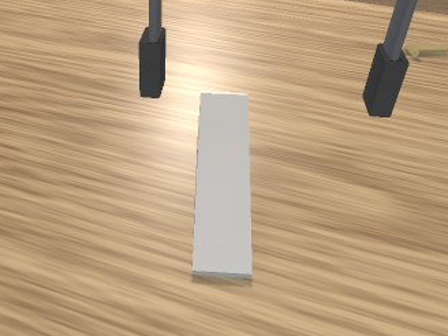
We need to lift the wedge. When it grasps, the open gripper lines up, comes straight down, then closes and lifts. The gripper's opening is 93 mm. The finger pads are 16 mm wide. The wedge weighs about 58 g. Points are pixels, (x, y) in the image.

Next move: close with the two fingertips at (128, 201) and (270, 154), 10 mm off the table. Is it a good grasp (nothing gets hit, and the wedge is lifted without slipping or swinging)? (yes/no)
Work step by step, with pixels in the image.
Way in: clear.
The fingers overlap it by 20 mm from their tips.
Width at the pads: 39 mm
Once gripped, the pads press on it head-on.
Weight: about 58 g
Center of mass: (221, 164), 1 mm horizontally from the middle of where it's gripped
The pads can hold that.
Answer: yes
